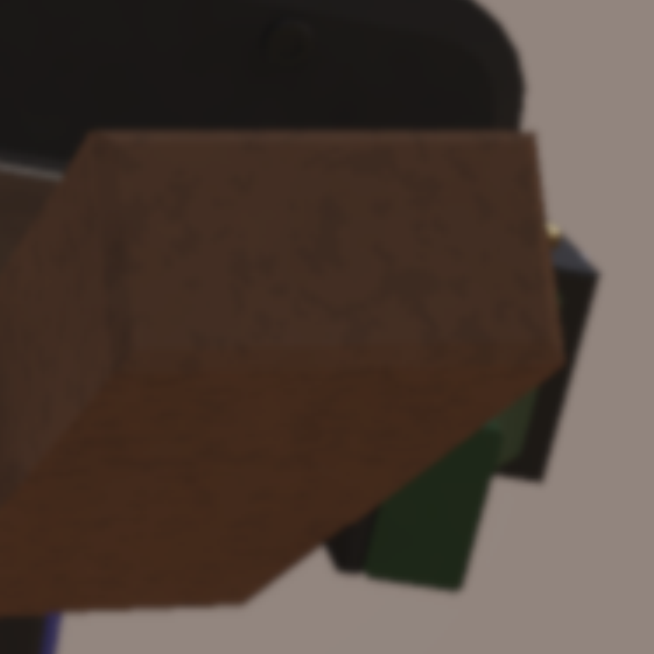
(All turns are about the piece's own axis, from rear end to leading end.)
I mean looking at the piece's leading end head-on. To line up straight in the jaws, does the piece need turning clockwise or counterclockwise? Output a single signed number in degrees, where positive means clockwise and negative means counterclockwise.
11
